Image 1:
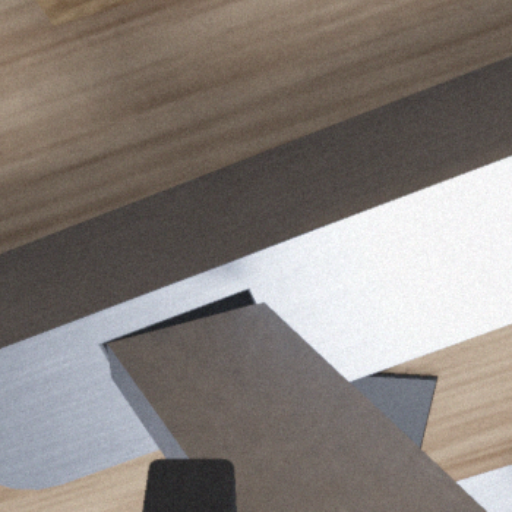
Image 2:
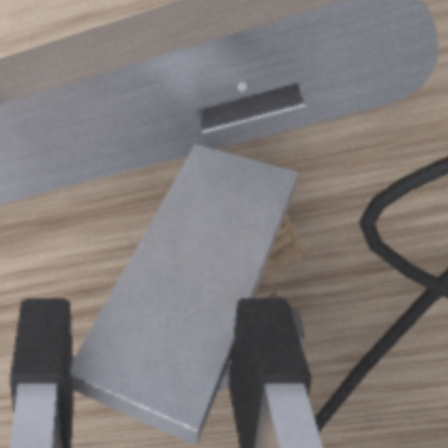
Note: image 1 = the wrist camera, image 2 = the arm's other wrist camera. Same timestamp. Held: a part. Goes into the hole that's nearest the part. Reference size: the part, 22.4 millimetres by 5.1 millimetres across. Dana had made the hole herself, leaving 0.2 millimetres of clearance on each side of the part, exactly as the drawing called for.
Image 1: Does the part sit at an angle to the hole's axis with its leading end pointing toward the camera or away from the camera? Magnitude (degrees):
10 deg away

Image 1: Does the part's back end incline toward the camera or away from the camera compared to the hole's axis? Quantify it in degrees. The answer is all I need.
10 deg toward

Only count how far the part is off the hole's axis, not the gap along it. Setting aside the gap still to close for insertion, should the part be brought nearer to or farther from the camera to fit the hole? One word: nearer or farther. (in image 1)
farther

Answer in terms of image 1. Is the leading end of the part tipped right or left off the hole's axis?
left

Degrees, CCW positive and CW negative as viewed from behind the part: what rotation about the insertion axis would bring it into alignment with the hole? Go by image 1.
20°
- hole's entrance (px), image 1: (181,332)
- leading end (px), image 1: (188,338)
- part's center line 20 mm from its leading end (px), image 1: (249,408)
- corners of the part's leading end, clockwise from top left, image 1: (106,342), (263,301), (266,334), (110,377)
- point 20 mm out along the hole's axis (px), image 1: (182,424)
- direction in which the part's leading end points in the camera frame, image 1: [-0.42, -0.28, 0.86]
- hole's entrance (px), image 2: (249,108)
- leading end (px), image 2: (244,165)
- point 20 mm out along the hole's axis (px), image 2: (258,160)
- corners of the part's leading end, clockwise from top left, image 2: (195,143), (298,171), (295,188), (194,160)
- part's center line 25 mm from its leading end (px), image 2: (204,249)
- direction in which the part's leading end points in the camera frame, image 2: [0.45, -0.60, 0.66]
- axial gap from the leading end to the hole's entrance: 11.6 mm
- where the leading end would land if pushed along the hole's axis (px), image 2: (240,136)
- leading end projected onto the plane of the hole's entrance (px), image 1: (188,289)
